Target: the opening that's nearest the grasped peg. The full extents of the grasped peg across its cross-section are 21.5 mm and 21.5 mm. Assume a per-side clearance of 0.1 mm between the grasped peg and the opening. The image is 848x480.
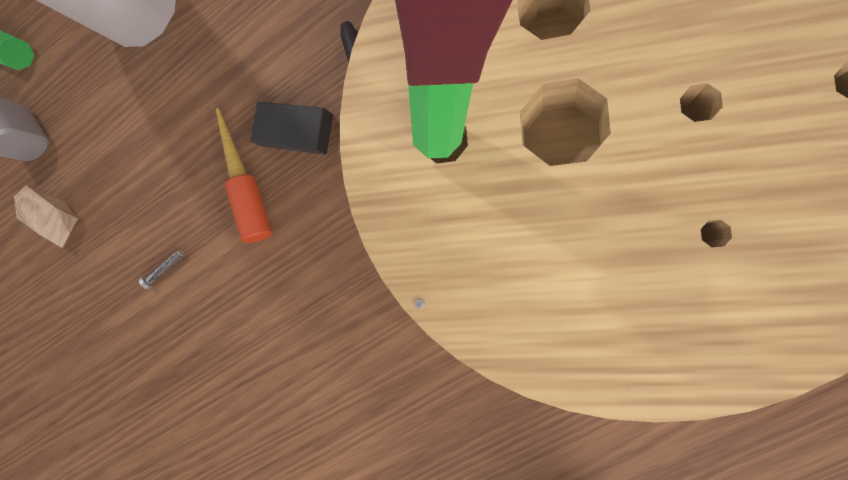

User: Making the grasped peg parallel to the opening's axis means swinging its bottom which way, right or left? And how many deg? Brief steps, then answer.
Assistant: Bottom at (436, 134)
30 mm back along its center line: (438, 105)
If it were straight, that would be at (418, 113)
The difference has a component of 19.0 px right
At about 2.53 px/mm, that's 19.0 / 2.53 = 7.5 mm
Its tail end leans asin(7.5 / 30) = 14° that way, so its bottom points left
Final answer: right, 14 degrees
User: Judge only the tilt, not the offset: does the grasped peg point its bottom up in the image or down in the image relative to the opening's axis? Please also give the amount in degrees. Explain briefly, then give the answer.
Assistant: Bottom at (436, 134)
30 mm back along its center line: (438, 105)
If it were straight, that would be at (418, 113)
The difference has a component of 7.7 px up in the image
At about 2.56 px/mm, that's 7.7 / 2.56 = 3.0 mm
Its tail end leans asin(3.0 / 30) = 6° that way, so its bottom points down in the image
Final answer: down, 6 degrees
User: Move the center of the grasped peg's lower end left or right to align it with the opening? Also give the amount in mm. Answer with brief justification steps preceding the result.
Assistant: Bottom at (436, 134), opening at (444, 139)
Gap along the axis ≈ 9.2 mm
Pushed straight in, it lands at (441, 140)
Its miss has a component of 3.1 px left
Scale that way ≈ 2.1 px/mm
Offset = 3.1 / 2.1 = 1.5 mm
Final answer: right, 1.5 mm
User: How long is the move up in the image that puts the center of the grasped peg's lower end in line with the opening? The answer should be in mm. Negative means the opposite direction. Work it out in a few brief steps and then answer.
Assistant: Bottom at (436, 134), opening at (444, 139)
Gap along the axis ≈ 9.2 mm
Pushed straight in, it lands at (441, 140)
Its miss has a component of 0.3 px down in the image
Scale that way ≈ 2.12 px/mm
Offset = 0.3 / 2.12 = 0.1 mm
Final answer: 0.1
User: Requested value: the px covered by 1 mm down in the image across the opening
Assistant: 2.1
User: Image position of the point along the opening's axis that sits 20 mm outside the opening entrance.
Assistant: (434, 127)
